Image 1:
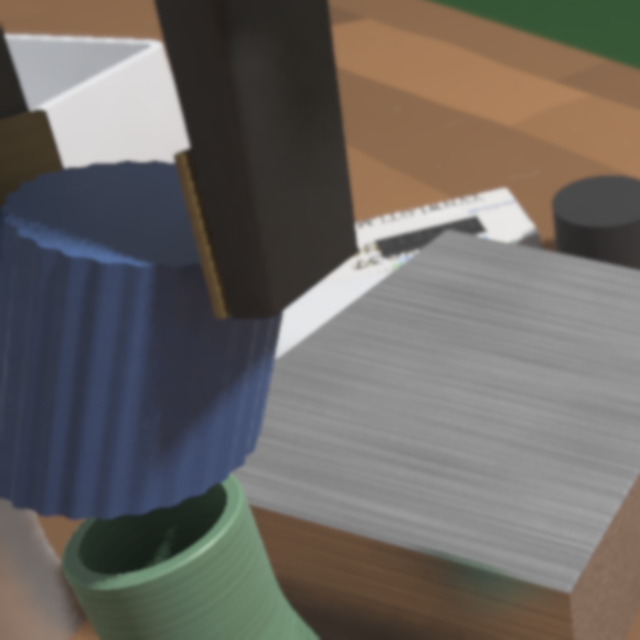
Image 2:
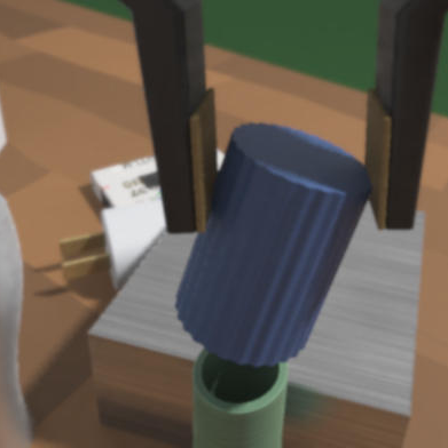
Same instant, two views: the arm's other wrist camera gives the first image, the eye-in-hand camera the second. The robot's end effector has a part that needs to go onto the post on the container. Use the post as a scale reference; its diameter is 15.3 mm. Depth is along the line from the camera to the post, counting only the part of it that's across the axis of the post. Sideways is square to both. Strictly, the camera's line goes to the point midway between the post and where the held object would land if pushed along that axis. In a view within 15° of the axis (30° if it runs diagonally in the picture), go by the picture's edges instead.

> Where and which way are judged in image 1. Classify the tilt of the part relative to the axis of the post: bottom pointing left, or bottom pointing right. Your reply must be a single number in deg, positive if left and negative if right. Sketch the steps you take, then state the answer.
Bottom at (133, 441)
20 mm back along its center line: (156, 277)
If it were straight, that would be at (67, 286)
The difference has a component of 86.4 px right
At about 14.35 px/mm, that's 86.4 / 14.35 = 6.0 mm
Its rear end leans asin(6.0 / 20) = 17° that way, so its bottom points left
So: 17
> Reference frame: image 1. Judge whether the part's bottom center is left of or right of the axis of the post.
right
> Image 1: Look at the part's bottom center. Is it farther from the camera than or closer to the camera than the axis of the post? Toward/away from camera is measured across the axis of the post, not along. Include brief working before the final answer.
Image 1: bottom at (133, 441), post at (156, 522)
Image 2: bottom at (243, 313), post at (241, 368)
Let g be the gap along the axis, d the offset away from image 1's camera, and s the offset to the right in image 1
s ≈ 0.9 mm
In image 1 it looks 8.7 mm out along the axis: 0.74 g + 0.67 d = 8.7
In image 2 it looks 0.1 mm across the axis (right is positive): -0.69 d + 0.73 s = 0.1
Solving: g = 11.0 mm, d = 0.8 mm
So: farther
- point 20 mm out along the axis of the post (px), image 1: (95, 384)
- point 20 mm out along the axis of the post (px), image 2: (245, 274)
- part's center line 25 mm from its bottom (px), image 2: (298, 171)
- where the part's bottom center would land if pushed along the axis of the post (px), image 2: (241, 361)
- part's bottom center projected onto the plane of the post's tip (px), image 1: (164, 512)
